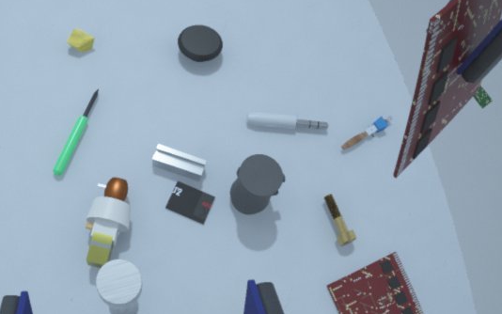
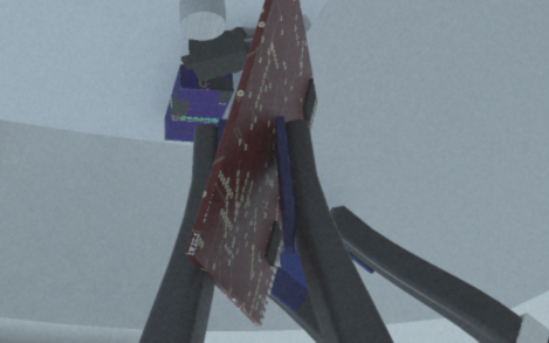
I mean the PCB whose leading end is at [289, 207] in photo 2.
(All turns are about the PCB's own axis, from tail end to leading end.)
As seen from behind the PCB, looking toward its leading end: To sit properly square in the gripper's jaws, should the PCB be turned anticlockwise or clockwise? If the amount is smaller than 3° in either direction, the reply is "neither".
Anticlockwise
